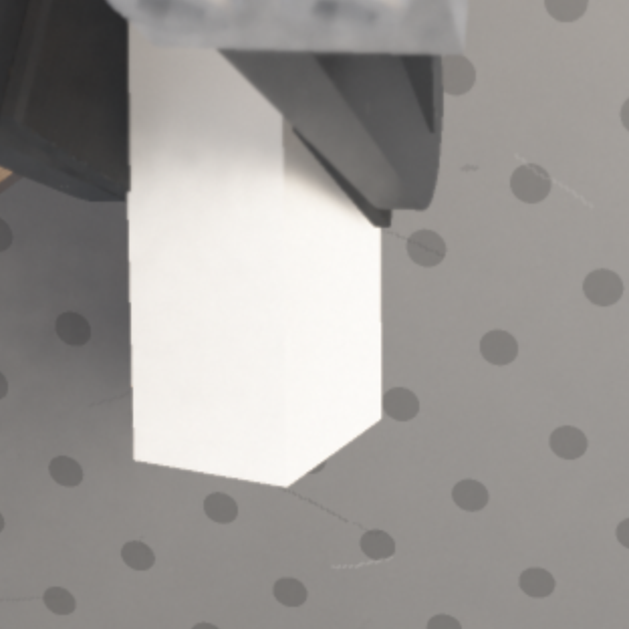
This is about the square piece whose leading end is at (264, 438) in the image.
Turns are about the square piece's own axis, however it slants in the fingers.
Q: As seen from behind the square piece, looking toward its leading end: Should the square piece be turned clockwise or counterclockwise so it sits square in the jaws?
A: counterclockwise
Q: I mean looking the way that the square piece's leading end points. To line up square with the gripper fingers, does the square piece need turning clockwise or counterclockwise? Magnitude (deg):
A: counterclockwise, 17 deg
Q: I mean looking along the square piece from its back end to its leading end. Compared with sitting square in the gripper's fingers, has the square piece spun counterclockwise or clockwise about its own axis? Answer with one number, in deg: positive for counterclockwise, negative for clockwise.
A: -17
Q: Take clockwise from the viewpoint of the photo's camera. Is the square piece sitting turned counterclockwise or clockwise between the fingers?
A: clockwise
